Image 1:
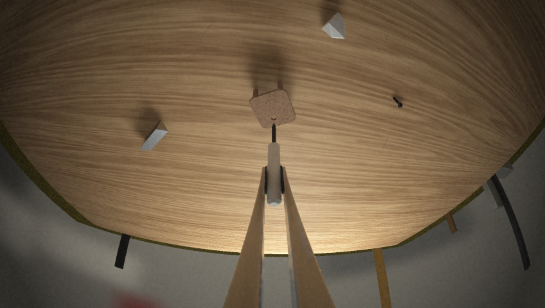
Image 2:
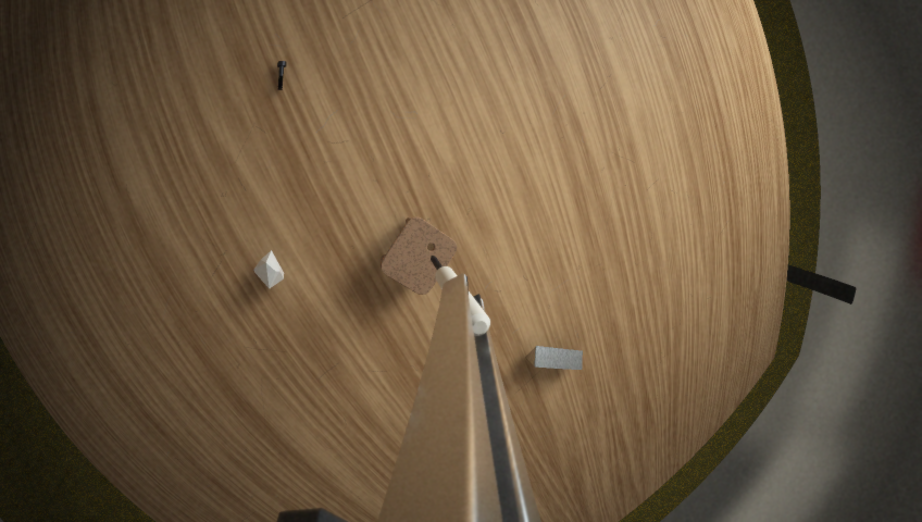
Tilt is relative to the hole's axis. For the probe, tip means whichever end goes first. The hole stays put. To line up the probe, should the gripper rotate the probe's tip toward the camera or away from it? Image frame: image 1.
Rotate the tip 5° toward the camera.
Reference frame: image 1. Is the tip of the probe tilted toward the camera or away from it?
away
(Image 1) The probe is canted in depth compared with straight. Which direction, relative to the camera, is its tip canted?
Away from the camera
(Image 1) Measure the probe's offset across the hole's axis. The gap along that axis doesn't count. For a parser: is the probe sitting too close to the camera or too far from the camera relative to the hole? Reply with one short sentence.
It is too close to the camera.
